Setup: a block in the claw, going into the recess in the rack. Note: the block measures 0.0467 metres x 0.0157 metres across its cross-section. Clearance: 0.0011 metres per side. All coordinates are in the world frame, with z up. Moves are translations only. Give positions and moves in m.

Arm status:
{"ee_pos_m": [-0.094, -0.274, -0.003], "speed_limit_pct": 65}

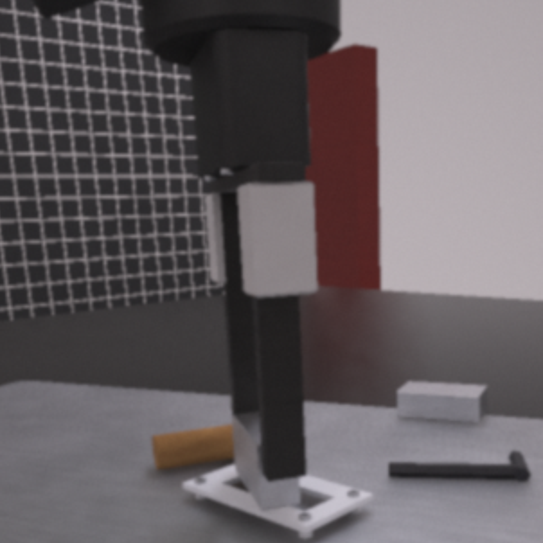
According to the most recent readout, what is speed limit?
65%
